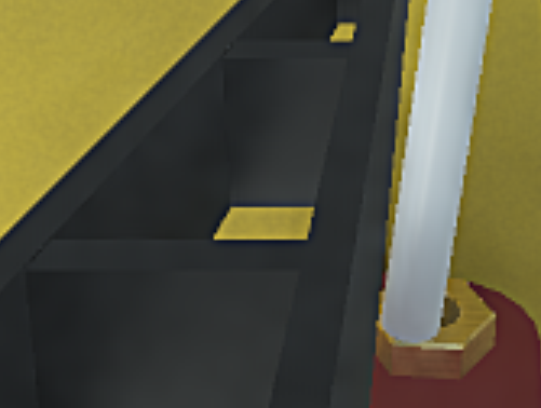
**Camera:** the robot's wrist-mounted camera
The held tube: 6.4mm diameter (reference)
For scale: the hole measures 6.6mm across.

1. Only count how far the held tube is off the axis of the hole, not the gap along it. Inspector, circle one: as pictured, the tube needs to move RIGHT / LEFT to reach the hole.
Right
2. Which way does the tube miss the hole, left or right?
left
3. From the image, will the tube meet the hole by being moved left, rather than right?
No
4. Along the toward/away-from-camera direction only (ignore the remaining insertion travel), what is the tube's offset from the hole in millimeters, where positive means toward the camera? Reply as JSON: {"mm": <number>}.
{"mm": 3.4}
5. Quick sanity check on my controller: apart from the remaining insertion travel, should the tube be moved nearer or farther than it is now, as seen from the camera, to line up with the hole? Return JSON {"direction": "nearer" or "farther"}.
{"direction": "farther"}
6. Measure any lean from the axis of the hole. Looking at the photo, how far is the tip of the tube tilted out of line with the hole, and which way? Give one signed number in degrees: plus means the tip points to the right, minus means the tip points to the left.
-4°
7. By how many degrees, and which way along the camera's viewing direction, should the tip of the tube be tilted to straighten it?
2° toward the camera
